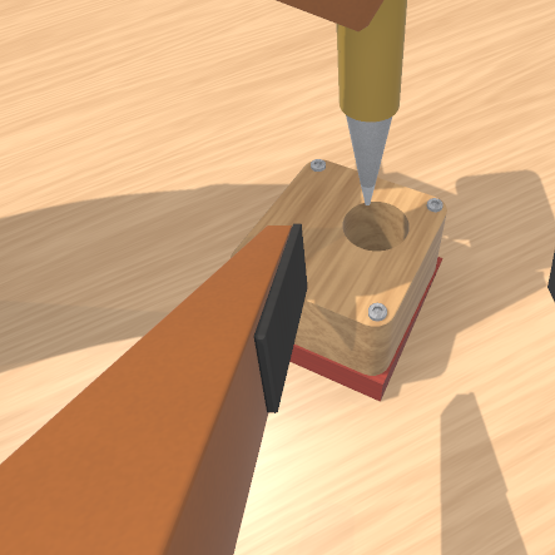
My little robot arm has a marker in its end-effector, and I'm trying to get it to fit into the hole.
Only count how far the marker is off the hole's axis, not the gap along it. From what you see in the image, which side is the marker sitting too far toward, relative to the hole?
The left

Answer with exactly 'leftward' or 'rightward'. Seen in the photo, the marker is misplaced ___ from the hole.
leftward
